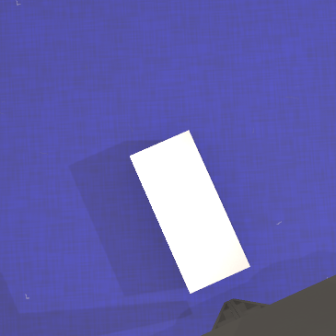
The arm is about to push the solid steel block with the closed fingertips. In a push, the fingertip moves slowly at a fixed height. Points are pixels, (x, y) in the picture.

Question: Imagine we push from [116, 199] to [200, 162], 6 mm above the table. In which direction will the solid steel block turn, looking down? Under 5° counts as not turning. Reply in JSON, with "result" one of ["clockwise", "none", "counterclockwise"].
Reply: {"result": "clockwise"}
